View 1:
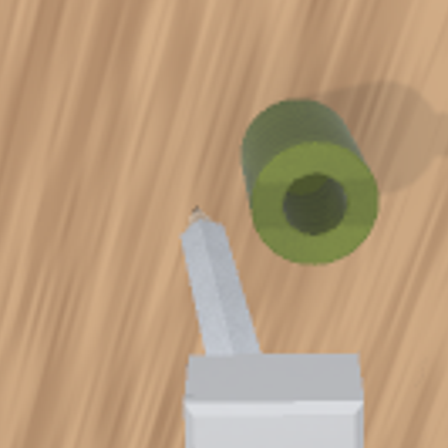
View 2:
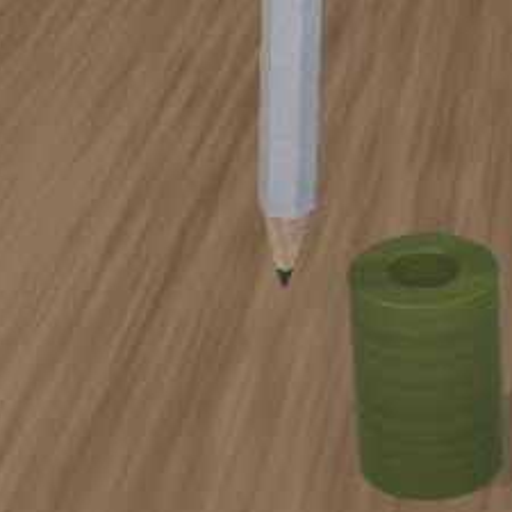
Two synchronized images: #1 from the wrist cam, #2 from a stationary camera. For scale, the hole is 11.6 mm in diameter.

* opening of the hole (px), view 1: (315, 205)
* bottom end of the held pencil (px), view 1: (196, 209)
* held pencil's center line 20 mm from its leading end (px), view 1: (208, 256)
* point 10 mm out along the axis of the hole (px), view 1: (321, 223)
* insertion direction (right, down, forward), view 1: [-0.08, -0.36, 0.93]
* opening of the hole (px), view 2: (423, 267)
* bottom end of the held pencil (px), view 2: (284, 285)
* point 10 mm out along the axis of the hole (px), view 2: (420, 208)
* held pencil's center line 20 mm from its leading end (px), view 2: (287, 169)
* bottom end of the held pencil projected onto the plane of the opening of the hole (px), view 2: (284, 287)
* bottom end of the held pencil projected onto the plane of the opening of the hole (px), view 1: (196, 209)

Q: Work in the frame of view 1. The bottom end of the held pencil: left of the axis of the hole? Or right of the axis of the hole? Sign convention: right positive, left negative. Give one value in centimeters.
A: -2.10

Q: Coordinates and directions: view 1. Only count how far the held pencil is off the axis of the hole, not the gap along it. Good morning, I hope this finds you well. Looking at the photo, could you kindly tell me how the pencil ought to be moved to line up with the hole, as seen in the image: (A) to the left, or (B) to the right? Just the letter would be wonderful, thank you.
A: B

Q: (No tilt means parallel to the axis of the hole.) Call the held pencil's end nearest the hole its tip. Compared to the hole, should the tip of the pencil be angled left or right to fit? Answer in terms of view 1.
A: Right.

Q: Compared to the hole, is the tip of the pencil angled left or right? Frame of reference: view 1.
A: Left.

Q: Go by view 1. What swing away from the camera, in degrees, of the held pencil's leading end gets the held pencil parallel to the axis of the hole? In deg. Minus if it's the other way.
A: 5

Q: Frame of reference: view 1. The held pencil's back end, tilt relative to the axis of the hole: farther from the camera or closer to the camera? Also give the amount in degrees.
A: 5 degrees farther

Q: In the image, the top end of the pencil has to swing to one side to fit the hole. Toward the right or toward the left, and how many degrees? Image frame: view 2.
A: Toward the left, 5°

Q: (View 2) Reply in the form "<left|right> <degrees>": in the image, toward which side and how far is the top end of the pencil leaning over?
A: right 5
